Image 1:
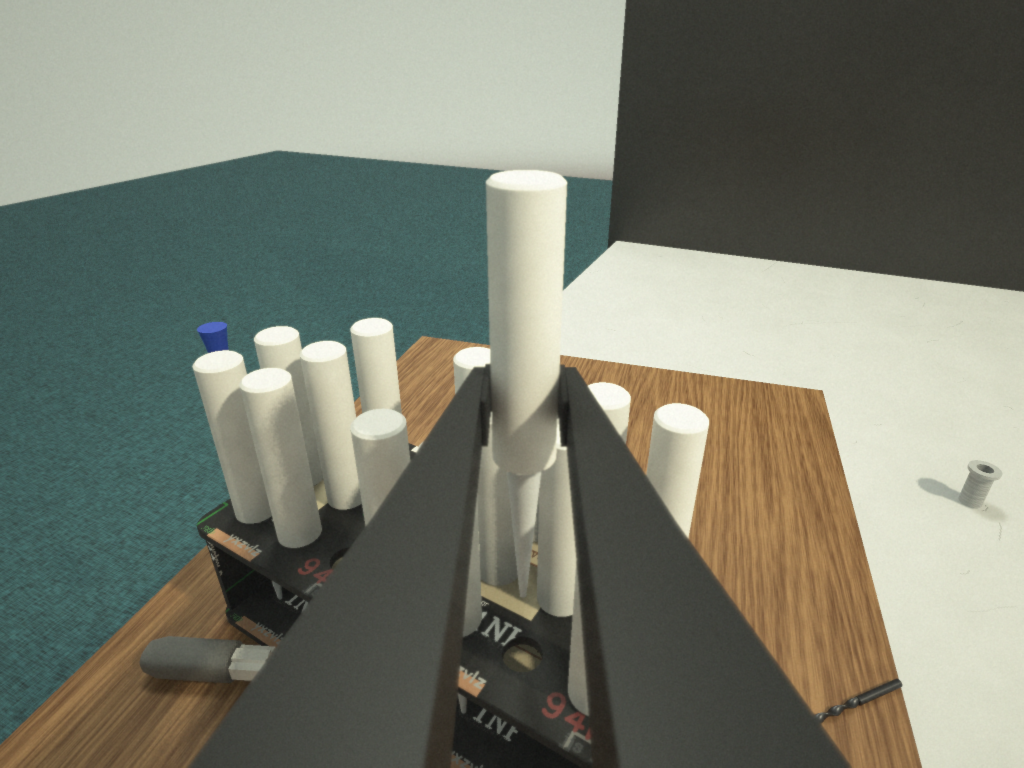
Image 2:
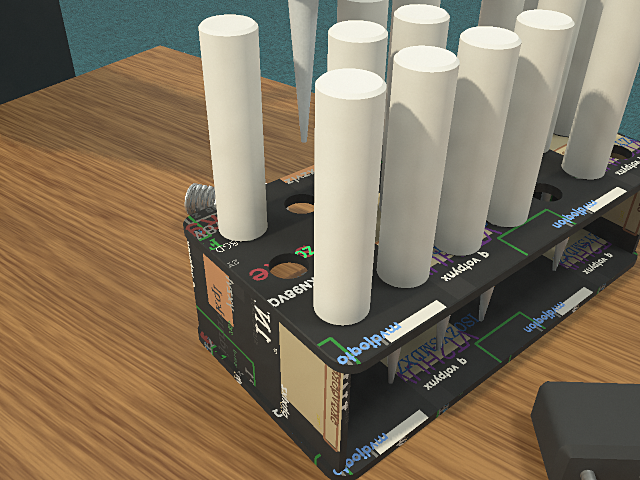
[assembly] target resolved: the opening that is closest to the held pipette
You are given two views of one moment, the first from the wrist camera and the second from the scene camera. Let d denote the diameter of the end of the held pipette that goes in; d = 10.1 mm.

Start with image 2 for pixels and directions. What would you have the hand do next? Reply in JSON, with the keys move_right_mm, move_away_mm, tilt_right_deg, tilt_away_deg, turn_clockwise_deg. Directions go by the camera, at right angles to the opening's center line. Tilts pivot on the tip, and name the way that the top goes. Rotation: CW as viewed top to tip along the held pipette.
{"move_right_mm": -0.9, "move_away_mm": 0.4, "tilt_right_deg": 0, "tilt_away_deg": 0, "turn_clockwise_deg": 0}
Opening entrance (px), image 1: [522, 653]
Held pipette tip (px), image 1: [523, 595]
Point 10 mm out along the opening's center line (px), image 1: [522, 633]
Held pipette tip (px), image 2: [304, 141]
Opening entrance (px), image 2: [301, 203]
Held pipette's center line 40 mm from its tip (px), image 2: [303, 28]
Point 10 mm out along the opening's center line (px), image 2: [301, 180]
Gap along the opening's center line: 26.6 mm
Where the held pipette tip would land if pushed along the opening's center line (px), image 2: [304, 204]
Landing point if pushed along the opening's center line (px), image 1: [522, 651]

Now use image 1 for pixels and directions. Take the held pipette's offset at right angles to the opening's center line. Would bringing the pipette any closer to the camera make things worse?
No
